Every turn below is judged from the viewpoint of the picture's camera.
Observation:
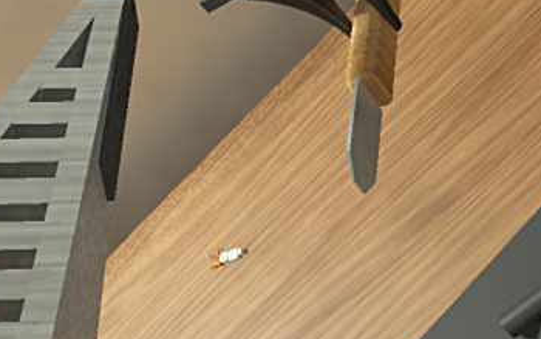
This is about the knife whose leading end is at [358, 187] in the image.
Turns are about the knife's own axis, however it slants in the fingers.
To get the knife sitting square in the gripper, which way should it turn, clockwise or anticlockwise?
anticlockwise

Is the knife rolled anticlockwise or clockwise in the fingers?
clockwise
